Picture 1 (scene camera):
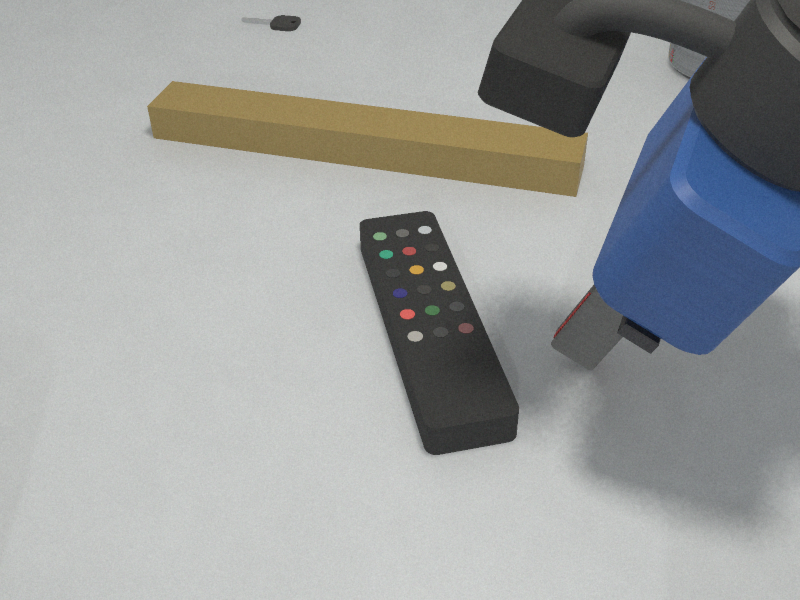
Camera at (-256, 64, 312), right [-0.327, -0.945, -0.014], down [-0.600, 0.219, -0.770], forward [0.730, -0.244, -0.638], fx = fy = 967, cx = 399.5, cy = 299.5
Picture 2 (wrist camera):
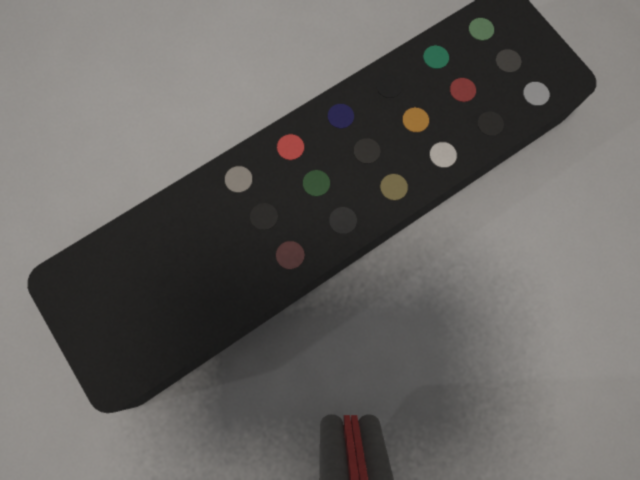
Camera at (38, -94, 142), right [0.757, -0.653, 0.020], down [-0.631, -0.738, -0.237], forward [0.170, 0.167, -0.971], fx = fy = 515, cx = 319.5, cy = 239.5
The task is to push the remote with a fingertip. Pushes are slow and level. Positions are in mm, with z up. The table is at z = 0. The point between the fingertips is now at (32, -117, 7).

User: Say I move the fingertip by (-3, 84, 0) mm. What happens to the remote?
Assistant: It slides, and turns clockwise by about 35° (seen from above).

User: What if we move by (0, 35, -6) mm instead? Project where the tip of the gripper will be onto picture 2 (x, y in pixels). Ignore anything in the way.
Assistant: (259, 346)

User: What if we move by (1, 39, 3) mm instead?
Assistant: (250, 333)

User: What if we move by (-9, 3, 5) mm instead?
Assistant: (312, 478)

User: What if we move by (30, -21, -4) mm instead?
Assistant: (491, 437)
